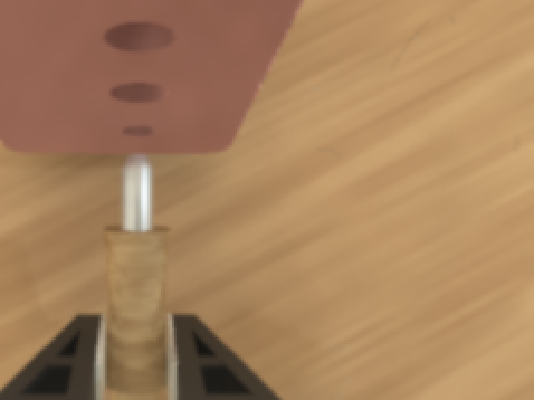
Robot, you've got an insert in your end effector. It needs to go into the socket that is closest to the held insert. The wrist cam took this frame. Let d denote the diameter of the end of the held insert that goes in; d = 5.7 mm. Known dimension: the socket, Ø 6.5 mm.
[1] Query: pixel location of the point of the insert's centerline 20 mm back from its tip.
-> (136, 263)
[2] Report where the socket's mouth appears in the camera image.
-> (138, 131)
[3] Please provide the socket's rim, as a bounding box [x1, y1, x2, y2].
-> [121, 126, 156, 136]
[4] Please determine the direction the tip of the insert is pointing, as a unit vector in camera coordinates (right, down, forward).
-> [0.01, -1.00, -0.09]
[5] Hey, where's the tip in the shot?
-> (137, 154)
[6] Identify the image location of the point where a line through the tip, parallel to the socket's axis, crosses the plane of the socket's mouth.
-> (137, 129)
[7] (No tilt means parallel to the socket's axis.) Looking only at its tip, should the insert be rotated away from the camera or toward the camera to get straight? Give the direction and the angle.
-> Away from the camera, 17°
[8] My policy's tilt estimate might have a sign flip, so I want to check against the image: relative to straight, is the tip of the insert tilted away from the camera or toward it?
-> The tip is tilted toward the camera.
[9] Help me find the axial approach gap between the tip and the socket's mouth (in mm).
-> 4.7
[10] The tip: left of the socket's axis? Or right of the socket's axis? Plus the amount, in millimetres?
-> 0.2 mm left
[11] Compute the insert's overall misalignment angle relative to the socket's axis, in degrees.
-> 17
